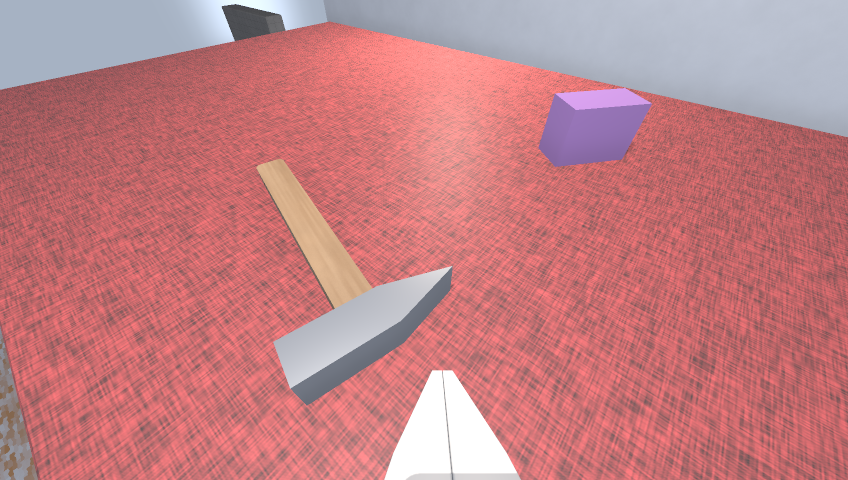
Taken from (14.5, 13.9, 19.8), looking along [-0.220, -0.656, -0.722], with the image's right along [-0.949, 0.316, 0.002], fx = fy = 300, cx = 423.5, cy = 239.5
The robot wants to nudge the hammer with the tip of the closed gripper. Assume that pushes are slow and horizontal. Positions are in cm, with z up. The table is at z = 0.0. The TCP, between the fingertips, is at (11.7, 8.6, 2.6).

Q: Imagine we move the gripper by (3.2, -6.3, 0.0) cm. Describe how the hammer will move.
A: It slides, and turns counterclockwise by about 10° (seen from above).
